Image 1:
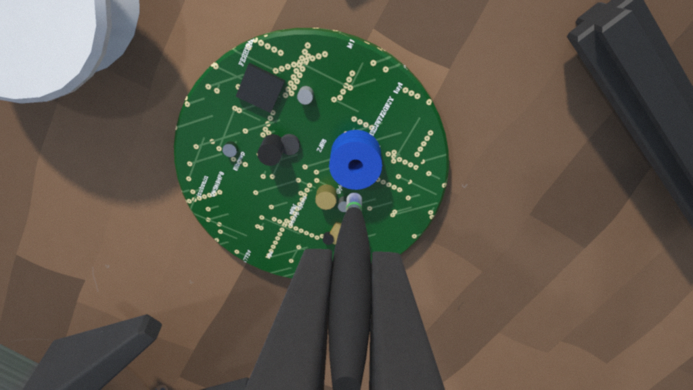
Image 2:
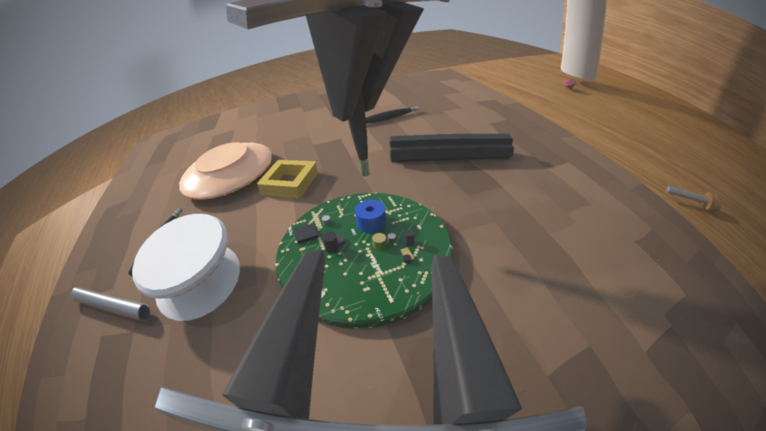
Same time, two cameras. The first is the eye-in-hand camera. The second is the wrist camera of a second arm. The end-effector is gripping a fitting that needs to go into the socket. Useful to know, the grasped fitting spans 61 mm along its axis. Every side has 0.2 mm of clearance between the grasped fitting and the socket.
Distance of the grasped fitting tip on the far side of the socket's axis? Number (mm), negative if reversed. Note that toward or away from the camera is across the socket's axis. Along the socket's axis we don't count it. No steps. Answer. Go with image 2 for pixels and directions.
0
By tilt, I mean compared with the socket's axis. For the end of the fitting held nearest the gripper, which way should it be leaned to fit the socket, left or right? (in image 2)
right
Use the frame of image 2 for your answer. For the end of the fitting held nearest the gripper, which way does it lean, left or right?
left
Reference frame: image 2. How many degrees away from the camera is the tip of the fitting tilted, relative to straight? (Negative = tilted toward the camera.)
-3°
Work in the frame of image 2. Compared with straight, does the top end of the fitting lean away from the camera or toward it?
away
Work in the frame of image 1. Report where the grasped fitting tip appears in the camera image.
(354, 199)
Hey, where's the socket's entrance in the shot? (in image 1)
(355, 166)
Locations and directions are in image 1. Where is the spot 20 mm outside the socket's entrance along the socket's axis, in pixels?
(354, 199)
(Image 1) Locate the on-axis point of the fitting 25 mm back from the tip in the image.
(352, 251)
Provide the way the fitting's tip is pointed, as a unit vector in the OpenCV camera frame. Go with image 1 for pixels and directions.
[0.03, -0.42, 0.91]
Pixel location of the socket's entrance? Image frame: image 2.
(369, 208)
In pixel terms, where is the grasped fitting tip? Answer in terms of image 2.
(365, 174)
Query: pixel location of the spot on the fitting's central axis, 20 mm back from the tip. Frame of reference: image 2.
(359, 134)
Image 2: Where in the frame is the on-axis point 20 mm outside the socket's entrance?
(366, 175)
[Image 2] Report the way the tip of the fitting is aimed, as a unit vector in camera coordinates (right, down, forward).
[0.13, 0.79, 0.60]
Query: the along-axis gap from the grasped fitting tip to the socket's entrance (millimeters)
20
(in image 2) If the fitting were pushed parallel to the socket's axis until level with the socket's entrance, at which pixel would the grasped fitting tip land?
(369, 208)
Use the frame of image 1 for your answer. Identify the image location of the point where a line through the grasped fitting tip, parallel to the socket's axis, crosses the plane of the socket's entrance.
(355, 165)
